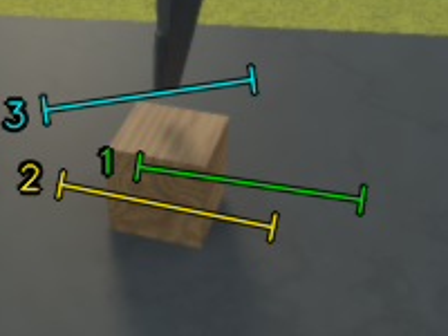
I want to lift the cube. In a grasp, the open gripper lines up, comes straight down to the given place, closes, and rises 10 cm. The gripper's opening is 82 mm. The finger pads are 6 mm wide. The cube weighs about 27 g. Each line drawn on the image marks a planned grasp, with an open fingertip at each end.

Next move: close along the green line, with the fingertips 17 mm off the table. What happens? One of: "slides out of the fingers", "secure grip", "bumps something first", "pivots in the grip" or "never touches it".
bumps something first
